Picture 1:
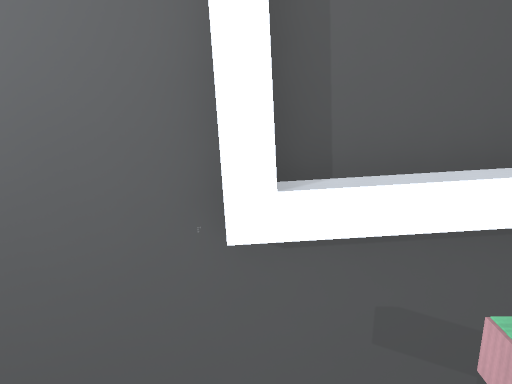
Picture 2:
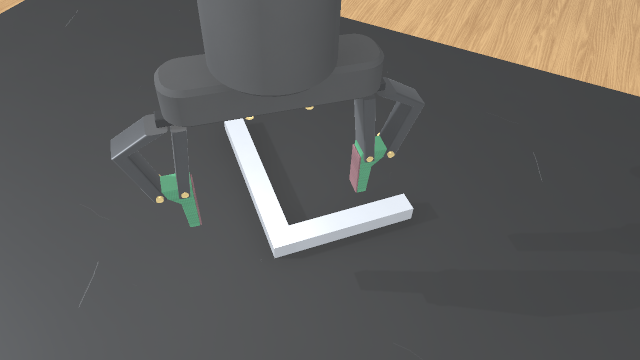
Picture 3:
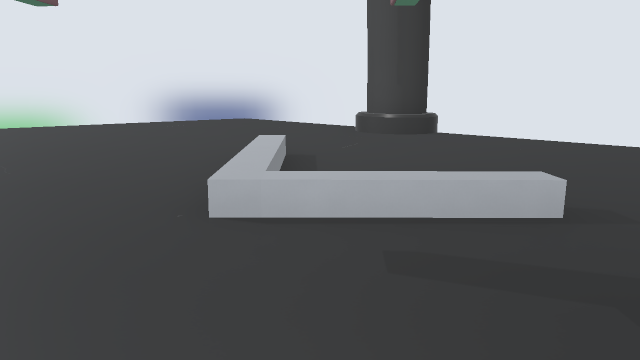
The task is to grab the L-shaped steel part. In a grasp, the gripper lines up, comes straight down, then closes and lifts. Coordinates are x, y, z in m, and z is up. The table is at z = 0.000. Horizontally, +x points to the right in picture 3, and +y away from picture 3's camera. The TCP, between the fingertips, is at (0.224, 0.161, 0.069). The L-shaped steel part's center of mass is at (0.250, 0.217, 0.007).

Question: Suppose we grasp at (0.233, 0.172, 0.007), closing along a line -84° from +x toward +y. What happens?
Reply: A finger hits the L-shaped steel part on the way in.
